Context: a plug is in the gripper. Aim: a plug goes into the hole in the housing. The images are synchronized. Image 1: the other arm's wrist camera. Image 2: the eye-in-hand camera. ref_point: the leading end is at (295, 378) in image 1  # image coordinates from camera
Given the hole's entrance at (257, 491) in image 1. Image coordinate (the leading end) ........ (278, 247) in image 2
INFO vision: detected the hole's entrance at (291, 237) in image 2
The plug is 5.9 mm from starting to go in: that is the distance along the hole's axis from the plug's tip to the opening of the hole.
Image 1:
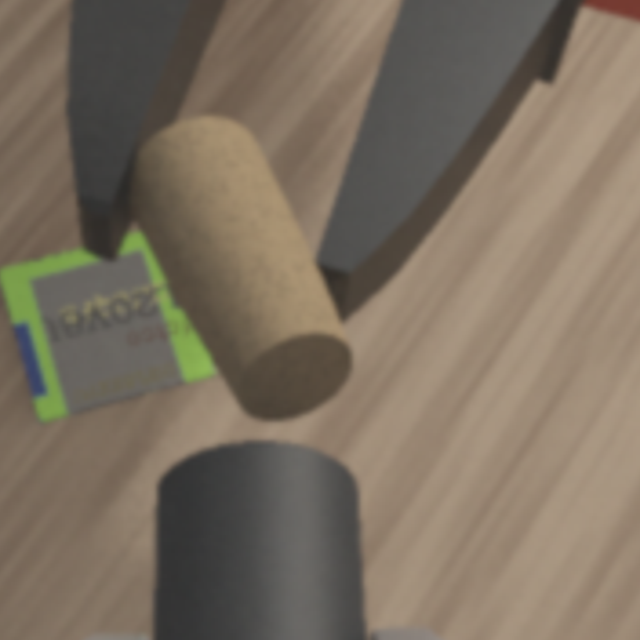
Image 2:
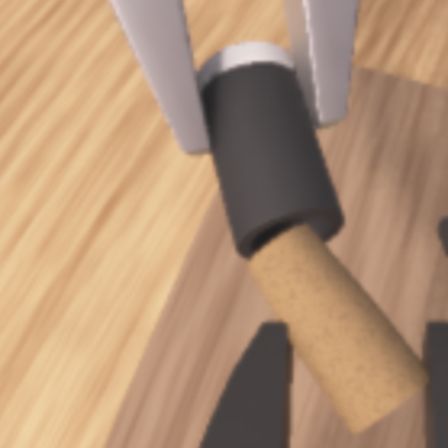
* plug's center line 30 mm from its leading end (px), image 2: (389, 400)
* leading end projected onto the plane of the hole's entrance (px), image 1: (297, 431)
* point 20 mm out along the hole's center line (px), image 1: (254, 328)
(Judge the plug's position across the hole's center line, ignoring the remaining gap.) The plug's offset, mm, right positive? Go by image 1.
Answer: 4.0 mm
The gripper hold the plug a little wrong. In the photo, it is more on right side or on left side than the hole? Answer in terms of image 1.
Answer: Right side
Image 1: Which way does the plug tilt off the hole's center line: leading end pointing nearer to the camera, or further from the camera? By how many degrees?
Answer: nearer, 7 deg
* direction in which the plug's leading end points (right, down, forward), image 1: [0.34, 0.73, -0.59]
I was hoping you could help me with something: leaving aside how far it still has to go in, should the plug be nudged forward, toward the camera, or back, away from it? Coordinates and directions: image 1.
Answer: back
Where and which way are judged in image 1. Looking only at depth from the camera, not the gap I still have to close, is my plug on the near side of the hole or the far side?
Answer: It's on the near side.
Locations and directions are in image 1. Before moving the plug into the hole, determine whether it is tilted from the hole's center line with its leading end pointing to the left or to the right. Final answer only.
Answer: right
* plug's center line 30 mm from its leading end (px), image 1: (195, 182)
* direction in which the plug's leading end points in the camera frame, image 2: [-0.59, -0.78, 0.21]
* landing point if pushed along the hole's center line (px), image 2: (269, 214)
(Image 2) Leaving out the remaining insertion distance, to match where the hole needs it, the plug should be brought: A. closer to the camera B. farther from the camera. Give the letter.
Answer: B
